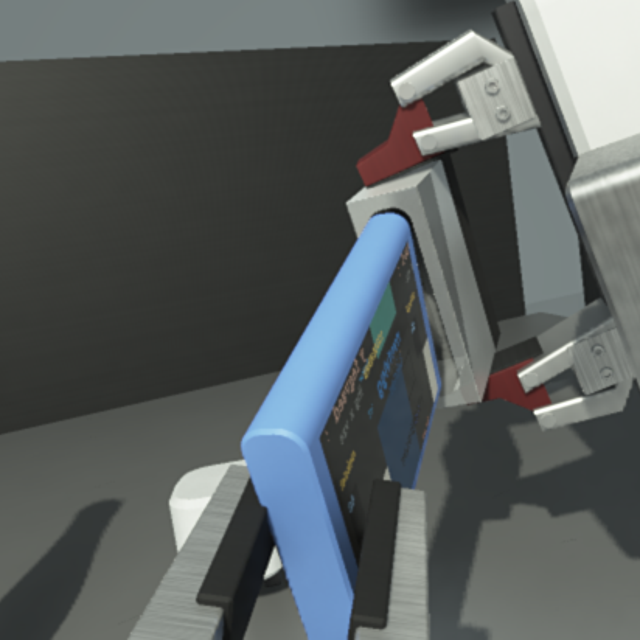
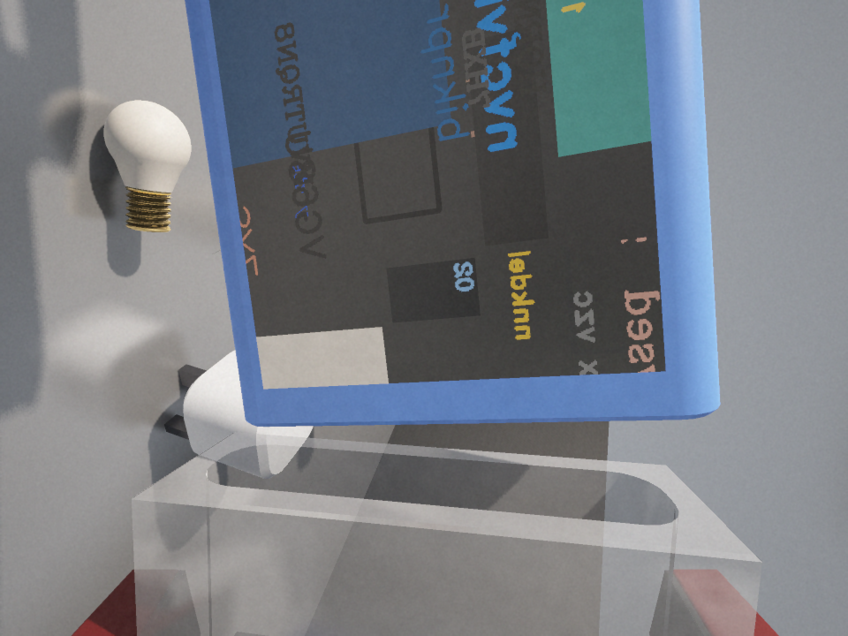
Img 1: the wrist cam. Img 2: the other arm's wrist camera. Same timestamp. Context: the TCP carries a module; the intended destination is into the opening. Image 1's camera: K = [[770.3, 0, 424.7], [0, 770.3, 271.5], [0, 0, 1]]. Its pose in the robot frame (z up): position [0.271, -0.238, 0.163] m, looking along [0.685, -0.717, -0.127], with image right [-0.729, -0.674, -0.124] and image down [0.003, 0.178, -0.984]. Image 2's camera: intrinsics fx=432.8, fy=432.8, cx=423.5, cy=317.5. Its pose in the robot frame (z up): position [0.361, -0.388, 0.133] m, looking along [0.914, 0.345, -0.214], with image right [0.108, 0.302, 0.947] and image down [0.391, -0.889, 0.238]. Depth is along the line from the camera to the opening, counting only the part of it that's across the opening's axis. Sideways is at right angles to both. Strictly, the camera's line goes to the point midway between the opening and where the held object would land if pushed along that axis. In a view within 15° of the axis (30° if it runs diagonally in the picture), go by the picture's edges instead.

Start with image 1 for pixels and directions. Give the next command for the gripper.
Tilt the module's rear end 5° left and 6° closer to the camera, pivoting on its tip. Roll it 8° counterclockwise, as seen from its rear end. Move the module 1.7 mm right and 2.1 mm farther from the camera. Then push it straight in.
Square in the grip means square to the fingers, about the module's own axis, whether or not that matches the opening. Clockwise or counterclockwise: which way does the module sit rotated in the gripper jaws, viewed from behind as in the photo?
Counterclockwise
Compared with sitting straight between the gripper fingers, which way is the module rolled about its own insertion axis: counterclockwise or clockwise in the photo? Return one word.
counterclockwise
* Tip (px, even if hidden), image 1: (405, 309)
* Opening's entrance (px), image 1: (415, 305)
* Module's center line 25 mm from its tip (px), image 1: (385, 362)
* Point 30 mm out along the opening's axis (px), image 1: (387, 352)
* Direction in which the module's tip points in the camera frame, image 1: [0.17, -0.46, 0.87]
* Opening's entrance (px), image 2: (430, 478)
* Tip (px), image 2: (454, 409)
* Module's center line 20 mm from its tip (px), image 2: (436, 245)
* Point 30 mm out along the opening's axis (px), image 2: (437, 236)
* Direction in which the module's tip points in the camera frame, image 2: [0.11, 0.99, 0.08]
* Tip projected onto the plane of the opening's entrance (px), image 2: (451, 481)
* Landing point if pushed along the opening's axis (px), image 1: (413, 296)
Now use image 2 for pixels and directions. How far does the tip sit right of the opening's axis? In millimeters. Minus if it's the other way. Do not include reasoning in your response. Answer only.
2.6
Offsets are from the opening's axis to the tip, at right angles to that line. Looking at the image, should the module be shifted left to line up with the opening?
Yes
